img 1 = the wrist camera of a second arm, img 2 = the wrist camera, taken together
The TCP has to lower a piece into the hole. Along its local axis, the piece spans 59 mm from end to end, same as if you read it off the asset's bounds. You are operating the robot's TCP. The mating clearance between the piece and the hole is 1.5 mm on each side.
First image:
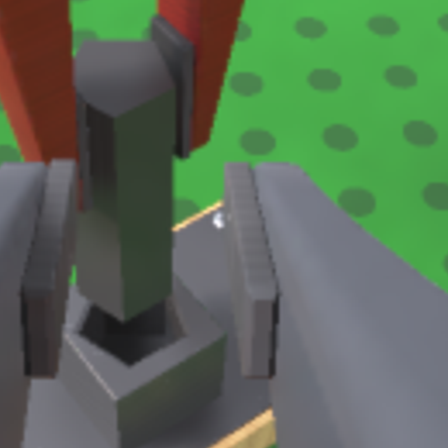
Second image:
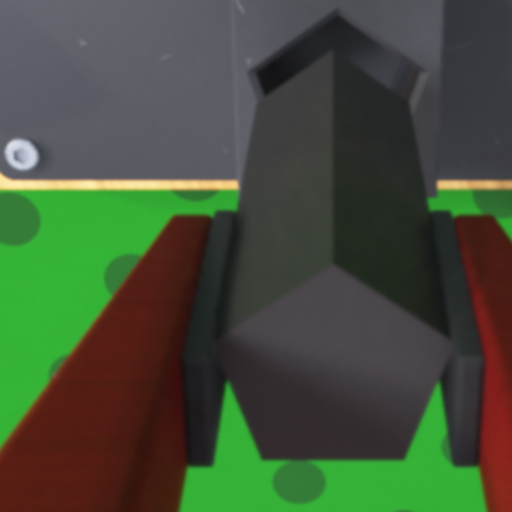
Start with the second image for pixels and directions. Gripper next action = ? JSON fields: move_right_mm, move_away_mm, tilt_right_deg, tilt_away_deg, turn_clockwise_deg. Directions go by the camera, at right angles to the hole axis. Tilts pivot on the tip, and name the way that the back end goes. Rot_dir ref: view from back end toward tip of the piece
{"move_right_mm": 0.7, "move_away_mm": 1.0, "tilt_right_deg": 0, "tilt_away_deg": 0, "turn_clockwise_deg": 0}
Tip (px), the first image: (125, 280)
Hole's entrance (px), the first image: (132, 317)
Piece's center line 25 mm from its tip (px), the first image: (121, 204)
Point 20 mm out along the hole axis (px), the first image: (129, 262)
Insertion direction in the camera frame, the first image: [-0.03, 0.61, 0.79]
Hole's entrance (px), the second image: (337, 100)
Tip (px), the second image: (333, 126)
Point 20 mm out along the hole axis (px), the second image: (338, 152)
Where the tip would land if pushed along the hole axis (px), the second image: (333, 94)
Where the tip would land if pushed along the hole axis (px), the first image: (126, 315)
